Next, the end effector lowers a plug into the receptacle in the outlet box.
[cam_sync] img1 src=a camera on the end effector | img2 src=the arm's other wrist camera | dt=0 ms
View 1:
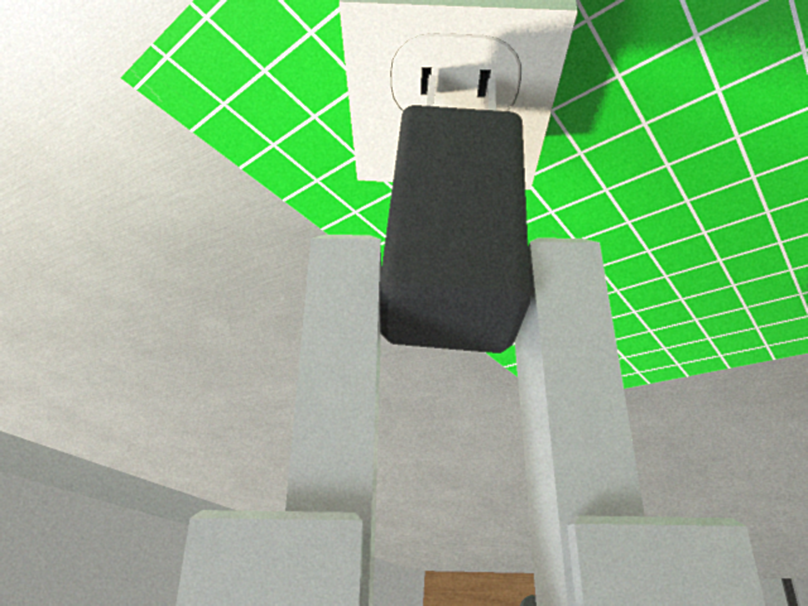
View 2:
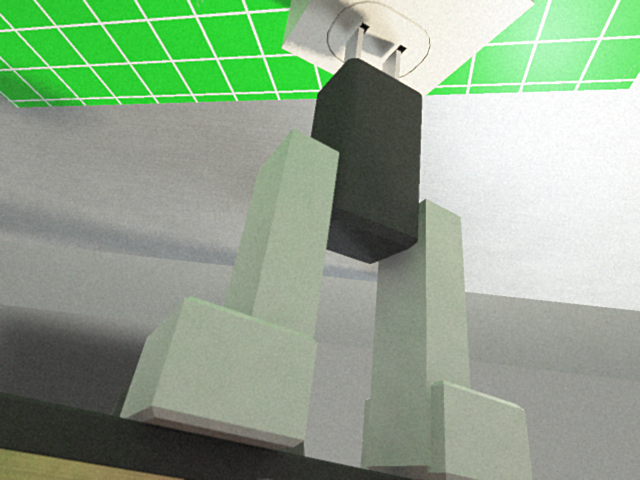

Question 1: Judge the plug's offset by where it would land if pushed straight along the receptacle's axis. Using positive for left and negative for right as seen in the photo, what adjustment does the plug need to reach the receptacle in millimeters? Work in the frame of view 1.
+1.4 mm
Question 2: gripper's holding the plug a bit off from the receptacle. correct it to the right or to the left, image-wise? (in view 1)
to the left
